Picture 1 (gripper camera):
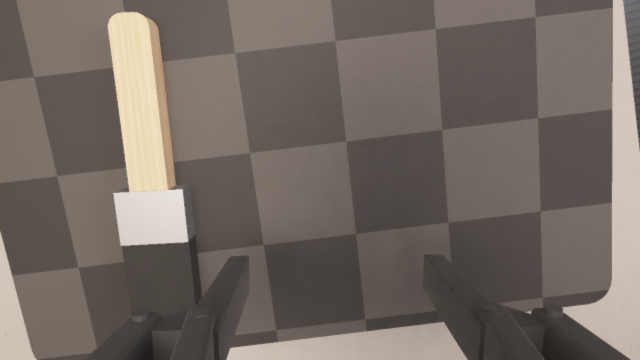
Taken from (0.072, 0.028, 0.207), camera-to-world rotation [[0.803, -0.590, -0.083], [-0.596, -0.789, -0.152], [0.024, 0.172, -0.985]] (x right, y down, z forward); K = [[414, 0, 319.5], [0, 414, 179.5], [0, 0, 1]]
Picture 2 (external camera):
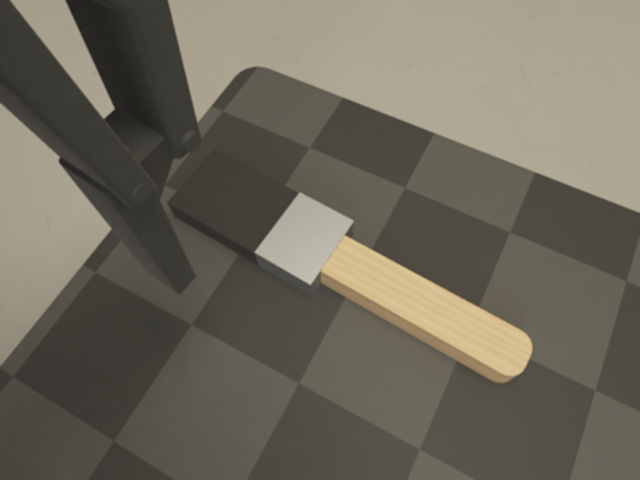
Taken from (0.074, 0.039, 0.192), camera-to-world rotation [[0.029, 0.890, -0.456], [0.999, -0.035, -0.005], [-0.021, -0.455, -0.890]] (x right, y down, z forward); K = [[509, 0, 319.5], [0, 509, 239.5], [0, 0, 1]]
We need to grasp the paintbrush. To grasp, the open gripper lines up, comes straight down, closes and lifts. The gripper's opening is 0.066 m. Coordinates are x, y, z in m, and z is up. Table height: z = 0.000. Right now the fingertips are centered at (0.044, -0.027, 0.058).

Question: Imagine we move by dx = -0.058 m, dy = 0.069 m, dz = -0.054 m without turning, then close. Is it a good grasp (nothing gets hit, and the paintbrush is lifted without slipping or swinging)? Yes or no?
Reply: Yes

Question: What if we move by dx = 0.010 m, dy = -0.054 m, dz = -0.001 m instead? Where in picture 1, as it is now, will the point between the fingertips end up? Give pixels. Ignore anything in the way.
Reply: (436, 357)

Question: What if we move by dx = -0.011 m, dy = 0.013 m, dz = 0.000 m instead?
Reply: (293, 263)

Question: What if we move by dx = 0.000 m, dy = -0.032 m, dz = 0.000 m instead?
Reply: (383, 334)

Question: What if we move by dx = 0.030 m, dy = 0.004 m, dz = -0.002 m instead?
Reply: (394, 218)

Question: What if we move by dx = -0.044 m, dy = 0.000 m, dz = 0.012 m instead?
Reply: (240, 355)

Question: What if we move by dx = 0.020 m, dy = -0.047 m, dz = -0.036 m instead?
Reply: (423, 293)

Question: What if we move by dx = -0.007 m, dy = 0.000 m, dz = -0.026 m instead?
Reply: (319, 259)

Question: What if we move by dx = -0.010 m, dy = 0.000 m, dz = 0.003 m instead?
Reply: (316, 290)
